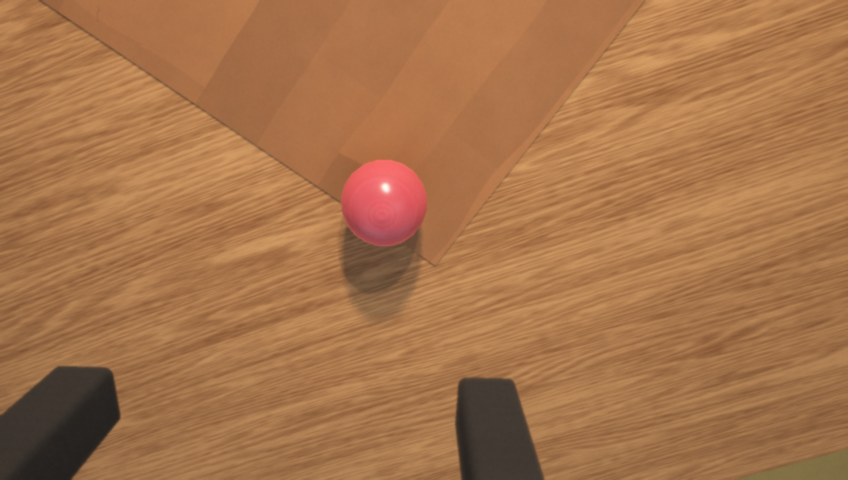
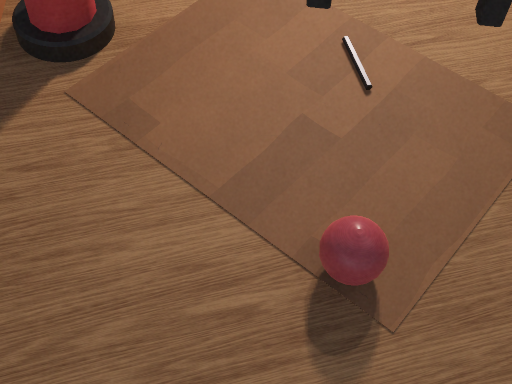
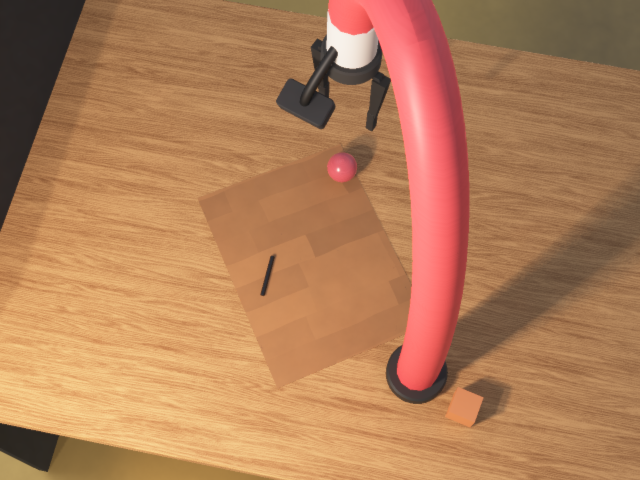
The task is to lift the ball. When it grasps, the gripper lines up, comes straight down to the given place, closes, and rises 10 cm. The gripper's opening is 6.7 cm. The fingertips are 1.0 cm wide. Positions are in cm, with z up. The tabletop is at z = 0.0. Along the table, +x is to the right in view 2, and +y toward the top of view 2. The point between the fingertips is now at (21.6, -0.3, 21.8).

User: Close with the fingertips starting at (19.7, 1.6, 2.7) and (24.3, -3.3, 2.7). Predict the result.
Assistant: It's held firmly, and lifts cleanly.
